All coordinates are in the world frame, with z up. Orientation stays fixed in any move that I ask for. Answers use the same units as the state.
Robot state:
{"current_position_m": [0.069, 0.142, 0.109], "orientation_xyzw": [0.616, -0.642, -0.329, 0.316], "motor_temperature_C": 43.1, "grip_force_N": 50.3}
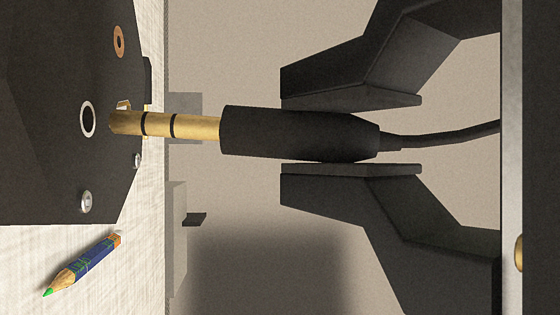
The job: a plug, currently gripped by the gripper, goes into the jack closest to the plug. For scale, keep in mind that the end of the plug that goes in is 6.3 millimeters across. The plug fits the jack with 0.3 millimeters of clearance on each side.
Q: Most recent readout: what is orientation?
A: [0.616, -0.642, -0.329, 0.316]
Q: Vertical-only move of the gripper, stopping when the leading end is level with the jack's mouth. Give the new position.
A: [0.069, 0.142, 0.104]
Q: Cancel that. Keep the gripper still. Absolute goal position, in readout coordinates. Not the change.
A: [0.069, 0.142, 0.109]
